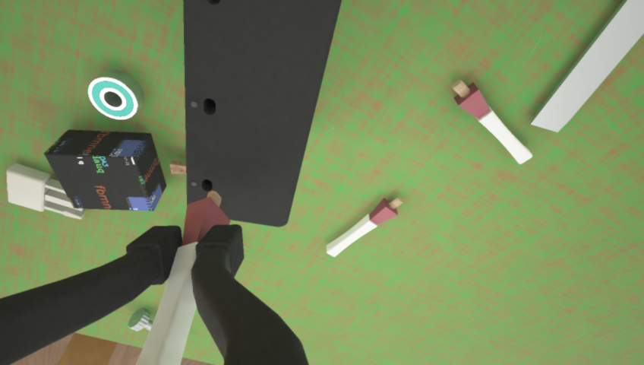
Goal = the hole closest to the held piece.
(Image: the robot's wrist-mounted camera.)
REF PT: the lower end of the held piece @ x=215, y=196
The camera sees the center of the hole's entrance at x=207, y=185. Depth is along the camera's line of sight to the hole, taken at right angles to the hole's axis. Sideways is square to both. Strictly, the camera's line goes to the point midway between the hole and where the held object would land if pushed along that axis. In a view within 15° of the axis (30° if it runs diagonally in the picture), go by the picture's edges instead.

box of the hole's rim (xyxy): [201, 179, 212, 191]
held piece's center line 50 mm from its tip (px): x=170, y=330
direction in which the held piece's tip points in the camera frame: [-0.01, -0.64, 0.77]
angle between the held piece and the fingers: 27.2 deg
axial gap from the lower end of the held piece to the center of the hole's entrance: 7.2 mm
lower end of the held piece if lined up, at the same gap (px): x=202, y=198
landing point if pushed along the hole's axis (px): x=219, y=183
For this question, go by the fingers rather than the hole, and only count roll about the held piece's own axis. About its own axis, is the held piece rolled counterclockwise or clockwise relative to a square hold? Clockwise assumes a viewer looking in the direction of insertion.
counterclockwise
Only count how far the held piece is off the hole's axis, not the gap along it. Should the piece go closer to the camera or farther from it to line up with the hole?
Farther
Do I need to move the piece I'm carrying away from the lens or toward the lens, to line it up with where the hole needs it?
I need to move it away from the lens.
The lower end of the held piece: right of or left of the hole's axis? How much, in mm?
right, 3.9 mm
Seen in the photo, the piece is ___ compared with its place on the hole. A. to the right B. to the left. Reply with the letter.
A
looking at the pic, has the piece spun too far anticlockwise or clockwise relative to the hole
anticlockwise
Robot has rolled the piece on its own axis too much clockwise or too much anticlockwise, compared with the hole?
anticlockwise
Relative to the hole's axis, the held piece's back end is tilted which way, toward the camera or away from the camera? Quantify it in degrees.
0.0 deg
